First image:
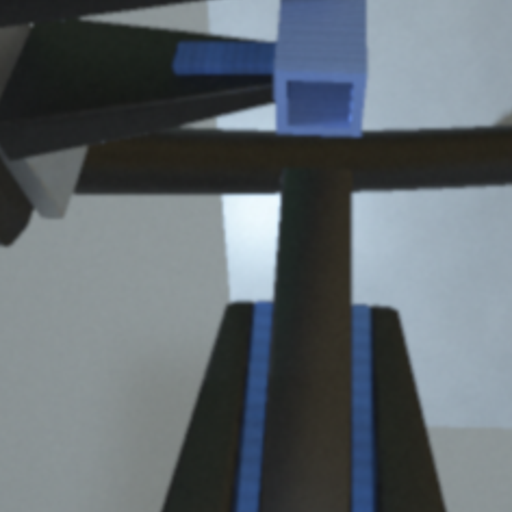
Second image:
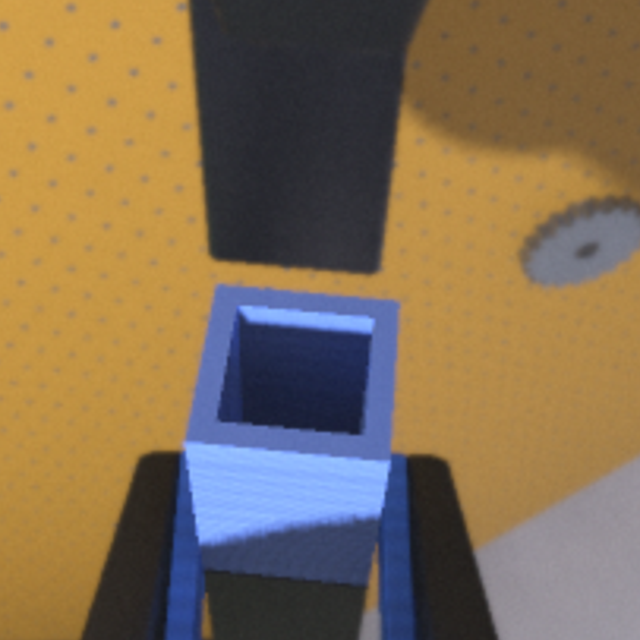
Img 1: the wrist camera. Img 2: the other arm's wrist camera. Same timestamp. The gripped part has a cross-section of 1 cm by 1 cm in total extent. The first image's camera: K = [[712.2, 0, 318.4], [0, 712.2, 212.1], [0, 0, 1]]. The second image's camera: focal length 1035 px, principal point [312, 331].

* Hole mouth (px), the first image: [319, 105]
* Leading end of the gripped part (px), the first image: [316, 190]
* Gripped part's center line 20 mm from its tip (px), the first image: [312, 312]
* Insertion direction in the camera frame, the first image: [0.03, -0.82, 0.58]
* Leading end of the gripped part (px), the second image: [302, 204]
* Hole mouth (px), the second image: [297, 367]
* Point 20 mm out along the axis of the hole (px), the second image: [303, 168]
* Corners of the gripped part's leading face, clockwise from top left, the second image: [231, 140], [390, 154], [380, 276], [206, 260]
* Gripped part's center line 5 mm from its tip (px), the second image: [303, 142]
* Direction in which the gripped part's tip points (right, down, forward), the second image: [-0.03, 0.60, 0.80]
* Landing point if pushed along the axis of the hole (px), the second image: [297, 367]
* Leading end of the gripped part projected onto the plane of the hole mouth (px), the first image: [319, 105]

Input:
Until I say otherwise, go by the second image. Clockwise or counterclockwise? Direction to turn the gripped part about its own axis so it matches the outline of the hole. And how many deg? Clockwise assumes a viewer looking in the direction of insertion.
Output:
0°

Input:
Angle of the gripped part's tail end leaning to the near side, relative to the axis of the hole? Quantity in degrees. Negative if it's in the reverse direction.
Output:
0
